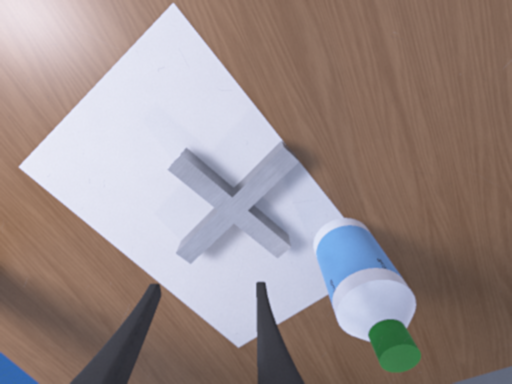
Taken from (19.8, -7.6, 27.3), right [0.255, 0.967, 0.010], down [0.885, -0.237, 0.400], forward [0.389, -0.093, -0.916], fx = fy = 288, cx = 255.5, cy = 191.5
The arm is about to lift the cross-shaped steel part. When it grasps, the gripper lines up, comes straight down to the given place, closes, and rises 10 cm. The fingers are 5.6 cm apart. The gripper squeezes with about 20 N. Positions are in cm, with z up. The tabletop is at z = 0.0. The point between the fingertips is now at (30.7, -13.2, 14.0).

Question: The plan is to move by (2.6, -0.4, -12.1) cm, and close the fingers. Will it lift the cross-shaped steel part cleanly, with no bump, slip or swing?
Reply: No

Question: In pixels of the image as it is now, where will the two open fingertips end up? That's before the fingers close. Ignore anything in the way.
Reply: (201, 224) and (257, 223)
